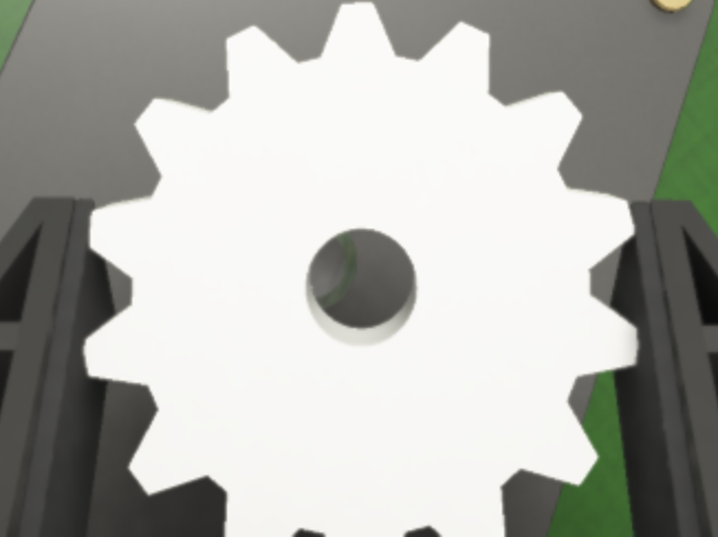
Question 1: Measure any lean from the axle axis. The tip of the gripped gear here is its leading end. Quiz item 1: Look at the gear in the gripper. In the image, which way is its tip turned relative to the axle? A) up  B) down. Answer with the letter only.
A
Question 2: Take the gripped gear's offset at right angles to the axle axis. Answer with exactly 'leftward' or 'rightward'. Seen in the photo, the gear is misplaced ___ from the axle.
rightward
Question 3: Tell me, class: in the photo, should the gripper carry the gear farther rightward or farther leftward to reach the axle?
It should carry it farther leftward.
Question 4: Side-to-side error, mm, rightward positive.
2.9 mm
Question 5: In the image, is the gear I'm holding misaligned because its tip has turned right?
Yes
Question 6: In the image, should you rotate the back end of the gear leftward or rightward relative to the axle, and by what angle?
Rightward, 7.6°
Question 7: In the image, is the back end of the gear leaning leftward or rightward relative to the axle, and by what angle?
Leftward, 7.6°
